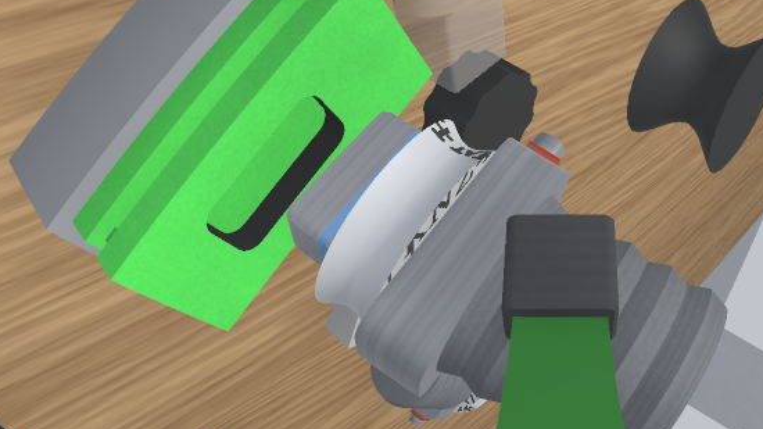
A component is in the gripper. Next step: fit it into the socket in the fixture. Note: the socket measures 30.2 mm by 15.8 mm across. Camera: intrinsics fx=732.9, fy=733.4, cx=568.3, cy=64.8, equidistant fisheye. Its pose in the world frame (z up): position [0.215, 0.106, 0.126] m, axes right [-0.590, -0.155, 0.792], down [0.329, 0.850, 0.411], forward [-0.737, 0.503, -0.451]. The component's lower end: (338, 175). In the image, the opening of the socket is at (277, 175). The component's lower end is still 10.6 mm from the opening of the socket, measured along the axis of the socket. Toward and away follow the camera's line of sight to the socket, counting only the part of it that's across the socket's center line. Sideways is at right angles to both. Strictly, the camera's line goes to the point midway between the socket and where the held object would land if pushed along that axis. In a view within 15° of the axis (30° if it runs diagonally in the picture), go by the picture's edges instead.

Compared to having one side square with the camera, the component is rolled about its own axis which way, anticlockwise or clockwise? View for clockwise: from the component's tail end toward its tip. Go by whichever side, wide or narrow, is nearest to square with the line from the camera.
clockwise
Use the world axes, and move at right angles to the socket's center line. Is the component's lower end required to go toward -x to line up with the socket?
no
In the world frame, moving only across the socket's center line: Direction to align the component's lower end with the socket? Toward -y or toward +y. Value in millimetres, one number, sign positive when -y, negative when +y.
-4.0
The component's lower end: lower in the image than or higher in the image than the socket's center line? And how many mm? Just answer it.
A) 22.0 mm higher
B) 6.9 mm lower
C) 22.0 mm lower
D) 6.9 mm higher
D
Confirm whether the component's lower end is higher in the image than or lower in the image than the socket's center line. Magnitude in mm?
higher, 6.9 mm
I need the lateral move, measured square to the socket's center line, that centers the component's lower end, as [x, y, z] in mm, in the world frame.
[5.6, 4.0, 0.0]
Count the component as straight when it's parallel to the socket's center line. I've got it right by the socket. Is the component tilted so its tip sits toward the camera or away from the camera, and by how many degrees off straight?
Tip toward the camera, 16°
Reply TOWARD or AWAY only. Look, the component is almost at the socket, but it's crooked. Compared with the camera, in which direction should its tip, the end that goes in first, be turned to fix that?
AWAY
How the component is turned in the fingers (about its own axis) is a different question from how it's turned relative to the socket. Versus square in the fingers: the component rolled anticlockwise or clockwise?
anticlockwise
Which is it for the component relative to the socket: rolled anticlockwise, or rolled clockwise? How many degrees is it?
clockwise, 19 degrees
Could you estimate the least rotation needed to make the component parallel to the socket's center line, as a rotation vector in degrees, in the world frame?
[11, 12, 0]
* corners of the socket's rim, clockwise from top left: (309, 88), (350, 130), (250, 256), (198, 225)
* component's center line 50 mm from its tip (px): (595, 343)
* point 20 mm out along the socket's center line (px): (349, 238)
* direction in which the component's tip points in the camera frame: [-0.85, -0.49, 0.19]
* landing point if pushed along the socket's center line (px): (301, 145)
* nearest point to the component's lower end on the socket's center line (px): (313, 207)
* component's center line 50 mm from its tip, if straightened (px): (578, 351)
